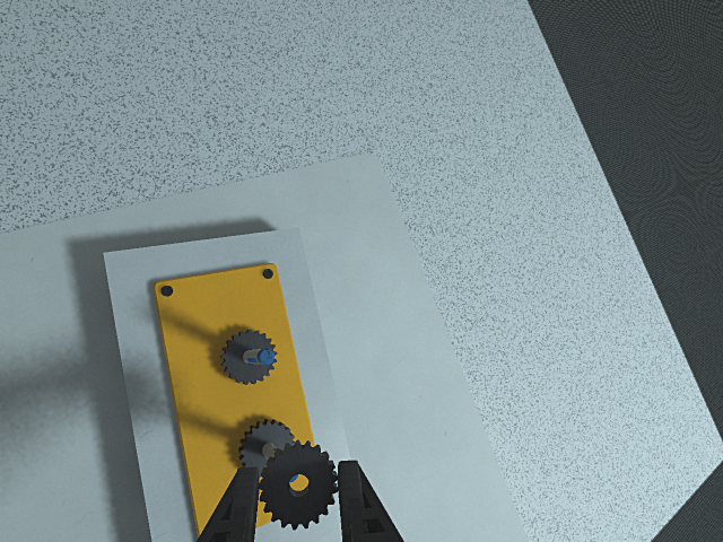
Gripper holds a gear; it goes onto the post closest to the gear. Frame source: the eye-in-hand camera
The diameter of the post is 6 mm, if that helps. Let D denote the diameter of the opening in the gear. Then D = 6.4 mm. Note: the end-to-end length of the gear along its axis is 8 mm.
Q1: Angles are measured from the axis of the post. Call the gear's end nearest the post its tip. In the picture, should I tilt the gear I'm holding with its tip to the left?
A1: Yes

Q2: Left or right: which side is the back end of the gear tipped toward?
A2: Left

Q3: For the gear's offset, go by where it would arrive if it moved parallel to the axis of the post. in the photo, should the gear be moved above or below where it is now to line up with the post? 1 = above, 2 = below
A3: 2
